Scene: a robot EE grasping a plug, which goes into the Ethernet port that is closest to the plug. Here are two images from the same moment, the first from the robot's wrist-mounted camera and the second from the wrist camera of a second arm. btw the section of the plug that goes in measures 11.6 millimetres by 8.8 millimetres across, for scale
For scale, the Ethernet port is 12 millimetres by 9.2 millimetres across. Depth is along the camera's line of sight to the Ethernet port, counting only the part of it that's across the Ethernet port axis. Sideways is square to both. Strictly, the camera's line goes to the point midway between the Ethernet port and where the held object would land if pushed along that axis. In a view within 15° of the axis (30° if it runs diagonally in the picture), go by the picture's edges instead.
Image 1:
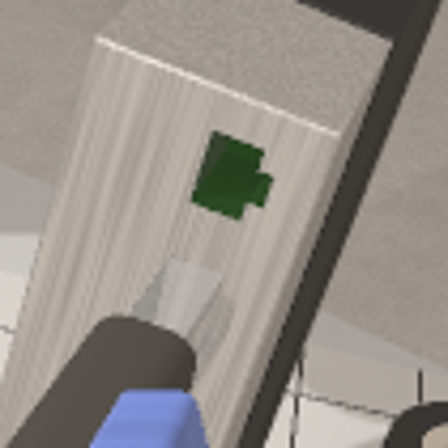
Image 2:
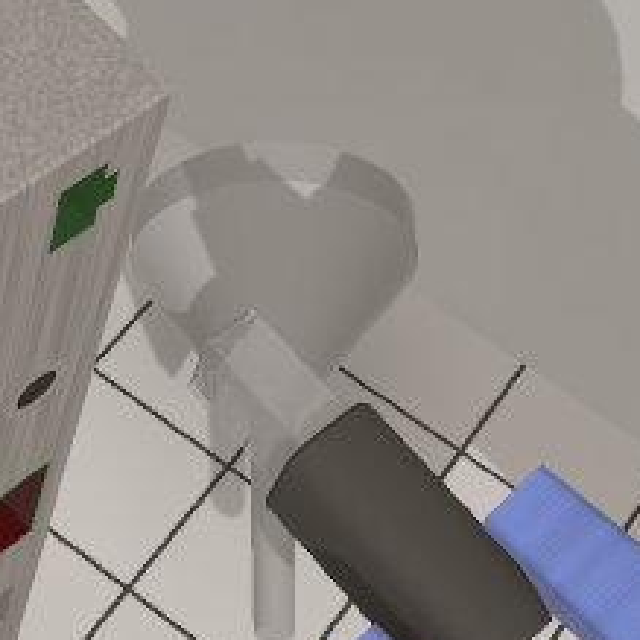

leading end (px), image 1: (189, 300)
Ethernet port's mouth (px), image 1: (226, 176)
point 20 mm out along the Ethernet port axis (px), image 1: (174, 255)
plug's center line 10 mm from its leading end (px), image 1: (157, 348)
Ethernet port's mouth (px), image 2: (77, 209)
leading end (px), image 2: (218, 347)
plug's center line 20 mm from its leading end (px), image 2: (346, 487)
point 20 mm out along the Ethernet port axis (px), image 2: (205, 336)
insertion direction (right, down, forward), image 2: [-0.64, -0.67, 0.37]
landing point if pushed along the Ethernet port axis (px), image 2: (92, 222)
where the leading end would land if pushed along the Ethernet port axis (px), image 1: (239, 218)
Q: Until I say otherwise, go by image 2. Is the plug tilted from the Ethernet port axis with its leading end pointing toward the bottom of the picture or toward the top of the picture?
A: up
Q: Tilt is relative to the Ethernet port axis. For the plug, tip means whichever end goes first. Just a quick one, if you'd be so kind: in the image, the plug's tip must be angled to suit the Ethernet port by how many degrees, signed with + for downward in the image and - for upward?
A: +2.6°
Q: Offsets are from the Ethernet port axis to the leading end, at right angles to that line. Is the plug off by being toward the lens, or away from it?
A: Away from the lens, 6.3 mm.
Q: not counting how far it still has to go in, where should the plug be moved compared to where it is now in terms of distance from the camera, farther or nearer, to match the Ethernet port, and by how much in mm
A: nearer, 6.3 mm
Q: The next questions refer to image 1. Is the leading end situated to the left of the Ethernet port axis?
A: no
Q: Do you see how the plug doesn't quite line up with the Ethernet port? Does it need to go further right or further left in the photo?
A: It needs to go further left.
